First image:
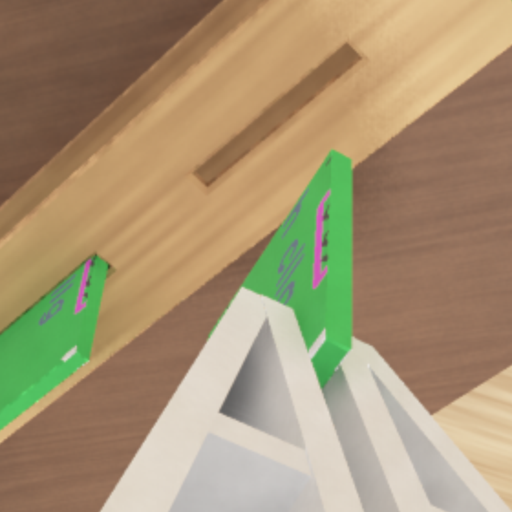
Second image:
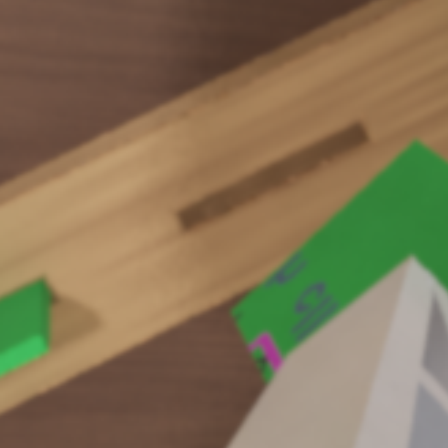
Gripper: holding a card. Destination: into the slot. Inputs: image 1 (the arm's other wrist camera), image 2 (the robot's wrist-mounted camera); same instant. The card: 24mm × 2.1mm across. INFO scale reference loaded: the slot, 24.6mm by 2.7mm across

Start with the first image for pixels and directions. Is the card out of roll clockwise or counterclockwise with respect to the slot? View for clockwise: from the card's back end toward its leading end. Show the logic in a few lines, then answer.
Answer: Across its leading end, its midline runs from (267, 245) to (285, 255)
Matched to the slot, that would run from (269, 243) to (283, 257)
So it's rolled about 18° counterclockwise
=> Counterclockwise

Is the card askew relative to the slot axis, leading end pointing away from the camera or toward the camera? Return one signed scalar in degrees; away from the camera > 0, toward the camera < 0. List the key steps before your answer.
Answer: Leading end at (276, 250)
10 mm back along its center line: (270, 304)
If it were straight, that would be at (277, 311)
The difference has a component of 6.8 px toward the camera
At about 9.05 px/mm, that's 6.8 / 9.05 = 0.8 mm
Its back end leans asin(0.8 / 10) = 5° that way, so its leading end points away from the camera
=> 5

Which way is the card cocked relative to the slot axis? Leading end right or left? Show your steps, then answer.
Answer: Leading end at (276, 250)
10 mm back along its center line: (270, 304)
If it were straight, that would be at (277, 311)
The difference has a component of 7.4 px left
At about 11.23 px/mm, that's 7.4 / 11.23 = 0.7 mm
Its back end leans asin(0.7 / 10) = 4° that way, so its leading end points right
=> Right
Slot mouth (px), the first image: (273, 120)
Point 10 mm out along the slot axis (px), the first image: (274, 160)
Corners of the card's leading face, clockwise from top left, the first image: (331, 147), (351, 158), (227, 343), (209, 333)
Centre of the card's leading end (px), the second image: (329, 232)
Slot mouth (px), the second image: (274, 177)
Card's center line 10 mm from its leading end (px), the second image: (359, 267)
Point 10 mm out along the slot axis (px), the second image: (291, 193)
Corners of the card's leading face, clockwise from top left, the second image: (230, 310), (415, 137), (428, 152), (244, 324)
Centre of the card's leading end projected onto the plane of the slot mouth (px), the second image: (274, 177)
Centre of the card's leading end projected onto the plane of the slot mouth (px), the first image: (273, 120)
